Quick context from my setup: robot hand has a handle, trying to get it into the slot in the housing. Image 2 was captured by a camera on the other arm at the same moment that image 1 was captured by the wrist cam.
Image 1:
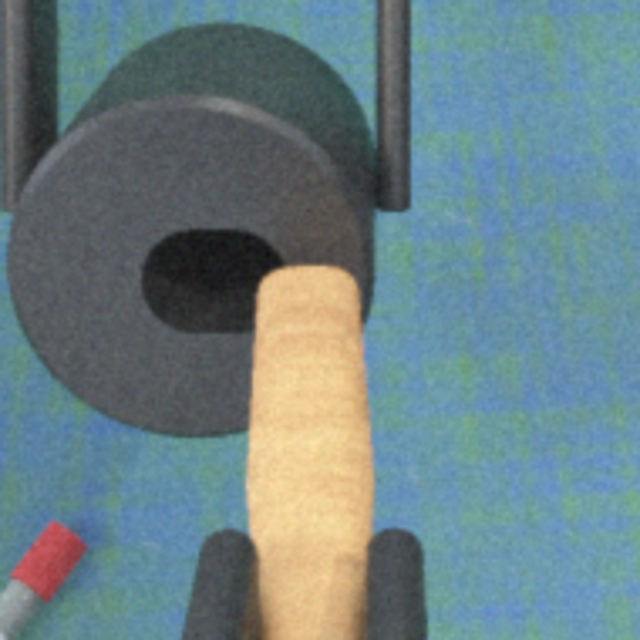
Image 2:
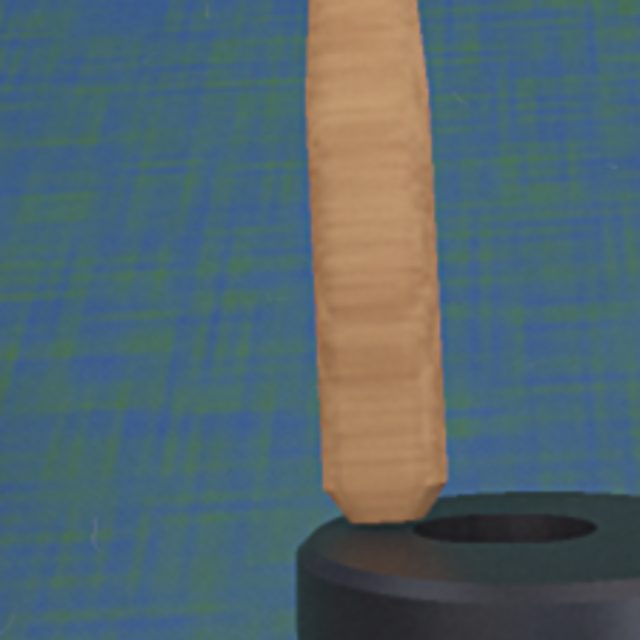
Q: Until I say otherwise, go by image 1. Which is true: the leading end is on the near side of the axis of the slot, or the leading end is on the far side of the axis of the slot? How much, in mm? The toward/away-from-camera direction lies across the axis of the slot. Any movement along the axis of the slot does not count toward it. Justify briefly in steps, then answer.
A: Image 1: leading end at (308,283), slot at (214,282)
Image 2: leading end at (387,519), slot at (505,527)
Let g be the gap along the axis, d the offset away from image 1's camera, and s the offset to the right in image 1
s ≈ 13.4 mm
In image 1 it looks -3.4 mm out along the axis: 0.4 g + 0.92 d - 0.07 s = -3.4
In image 2 it looks 1.2 mm out along the axis: 0.98 g + 0.19 d + 0.06 s = 1.2
Solving: g = 1.0 mm, d = -3.1 mm
=> 3.1 mm to the near side
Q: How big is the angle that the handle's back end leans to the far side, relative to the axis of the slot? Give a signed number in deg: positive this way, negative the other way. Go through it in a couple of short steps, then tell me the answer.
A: Leading end at (308,283)
50 mm back along its center line: (310,485)
If it were straight, that would be at (286,455)
The difference has a component of 26.5 px to the far side
At about 7.97 px/mm, that's 26.5 / 7.97 = 3.3 mm
Its back end leans asin(3.3 / 50) = 4° that way, so its leading end points to the near side
=> 4
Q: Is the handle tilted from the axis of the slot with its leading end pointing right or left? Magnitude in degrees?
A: 4 degrees left
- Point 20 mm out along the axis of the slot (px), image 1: (197,339)
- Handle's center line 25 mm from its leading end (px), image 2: (377,306)
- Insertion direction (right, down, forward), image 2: [0.00, 1.00, 0.05]
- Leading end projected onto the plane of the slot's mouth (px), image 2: (387,528)
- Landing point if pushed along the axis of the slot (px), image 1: (308,281)
